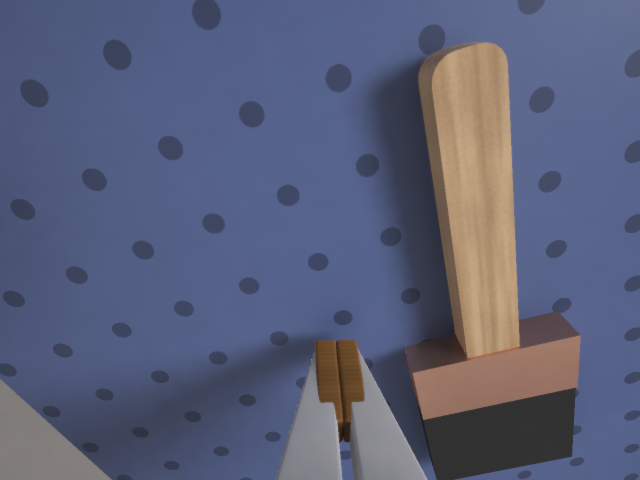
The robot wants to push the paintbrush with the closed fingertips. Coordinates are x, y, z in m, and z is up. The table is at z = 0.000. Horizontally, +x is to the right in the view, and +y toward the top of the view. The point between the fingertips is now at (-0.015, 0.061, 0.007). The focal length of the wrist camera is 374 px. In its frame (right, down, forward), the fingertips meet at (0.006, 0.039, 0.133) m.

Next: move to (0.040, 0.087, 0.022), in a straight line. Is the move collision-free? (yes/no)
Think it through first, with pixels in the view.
Path of the gripper's tip: (335, 349) to (528, 314)
Height above the table: 0.007 m to 0.022 m
Nothing is in the way.
Answer: yes
